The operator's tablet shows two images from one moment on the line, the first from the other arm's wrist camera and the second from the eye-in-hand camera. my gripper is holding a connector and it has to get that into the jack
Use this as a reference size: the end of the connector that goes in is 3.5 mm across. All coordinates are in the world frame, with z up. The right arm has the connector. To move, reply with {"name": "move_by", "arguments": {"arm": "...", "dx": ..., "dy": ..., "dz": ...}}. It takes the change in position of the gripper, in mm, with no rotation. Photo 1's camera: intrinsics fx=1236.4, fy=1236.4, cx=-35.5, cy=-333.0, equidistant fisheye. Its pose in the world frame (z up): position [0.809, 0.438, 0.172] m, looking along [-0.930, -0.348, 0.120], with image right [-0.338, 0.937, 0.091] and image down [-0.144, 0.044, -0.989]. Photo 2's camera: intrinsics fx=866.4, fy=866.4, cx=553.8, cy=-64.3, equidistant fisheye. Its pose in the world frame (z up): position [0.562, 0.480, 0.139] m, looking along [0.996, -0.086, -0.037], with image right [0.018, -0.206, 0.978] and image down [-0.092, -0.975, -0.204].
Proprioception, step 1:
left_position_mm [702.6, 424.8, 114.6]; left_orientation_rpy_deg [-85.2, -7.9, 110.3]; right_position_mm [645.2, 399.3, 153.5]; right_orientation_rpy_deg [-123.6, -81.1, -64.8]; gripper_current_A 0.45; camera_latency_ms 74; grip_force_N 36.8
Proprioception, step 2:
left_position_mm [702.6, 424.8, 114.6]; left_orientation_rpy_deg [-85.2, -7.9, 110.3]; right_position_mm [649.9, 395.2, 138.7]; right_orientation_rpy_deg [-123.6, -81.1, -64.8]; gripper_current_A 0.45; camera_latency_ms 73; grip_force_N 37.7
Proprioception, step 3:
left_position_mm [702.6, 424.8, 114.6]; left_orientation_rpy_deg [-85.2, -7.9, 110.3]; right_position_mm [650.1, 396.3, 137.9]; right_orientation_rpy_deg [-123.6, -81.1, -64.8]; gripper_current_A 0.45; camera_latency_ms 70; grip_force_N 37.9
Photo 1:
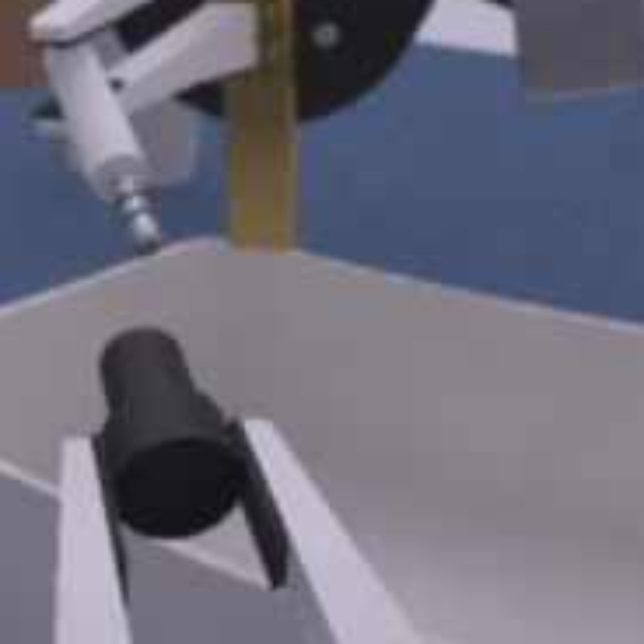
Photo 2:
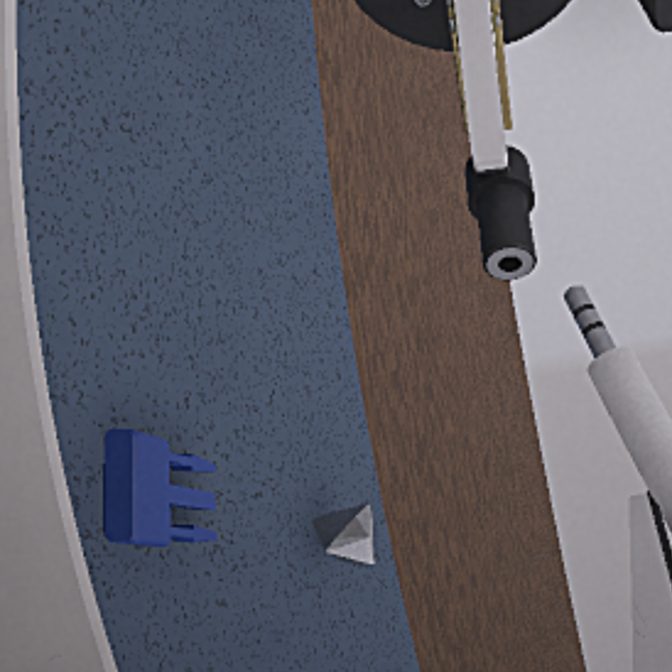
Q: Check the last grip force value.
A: 37.9 N
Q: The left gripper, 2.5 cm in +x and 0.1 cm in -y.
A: {"name": "move_by", "arguments": {"arm": "left", "dx": 25.0, "dy": -1.0, "dz": 0.0}}
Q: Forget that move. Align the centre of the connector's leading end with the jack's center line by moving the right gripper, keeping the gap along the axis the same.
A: {"name": "move_by", "arguments": {"arm": "right", "dx": -0.2, "dy": -1.4, "dz": -9.0}}
